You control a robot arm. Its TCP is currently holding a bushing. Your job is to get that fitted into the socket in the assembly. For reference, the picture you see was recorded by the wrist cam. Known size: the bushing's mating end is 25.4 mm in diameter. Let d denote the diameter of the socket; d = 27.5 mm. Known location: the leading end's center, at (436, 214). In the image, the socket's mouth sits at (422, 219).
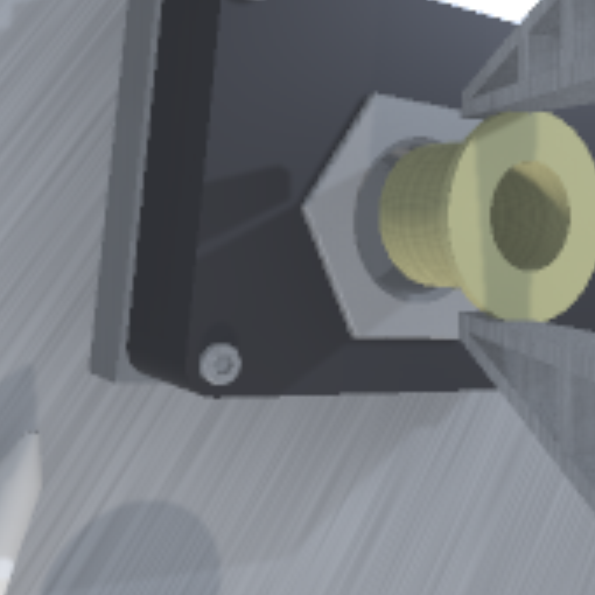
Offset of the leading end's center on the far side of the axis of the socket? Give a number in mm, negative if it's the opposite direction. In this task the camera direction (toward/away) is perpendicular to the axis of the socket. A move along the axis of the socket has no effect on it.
-1
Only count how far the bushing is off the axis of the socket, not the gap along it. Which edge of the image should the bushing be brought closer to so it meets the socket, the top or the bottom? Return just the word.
bottom
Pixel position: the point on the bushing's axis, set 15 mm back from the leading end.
(493, 215)
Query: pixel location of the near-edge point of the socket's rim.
(360, 218)
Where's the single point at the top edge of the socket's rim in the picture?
(423, 145)
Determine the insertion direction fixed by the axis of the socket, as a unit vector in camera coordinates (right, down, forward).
[-0.61, 0.03, 0.79]
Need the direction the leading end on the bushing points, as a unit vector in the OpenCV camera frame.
[-0.60, 0.03, 0.80]
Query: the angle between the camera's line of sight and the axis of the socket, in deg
38
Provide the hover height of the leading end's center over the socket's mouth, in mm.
5
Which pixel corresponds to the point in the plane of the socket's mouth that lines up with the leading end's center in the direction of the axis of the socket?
(419, 214)
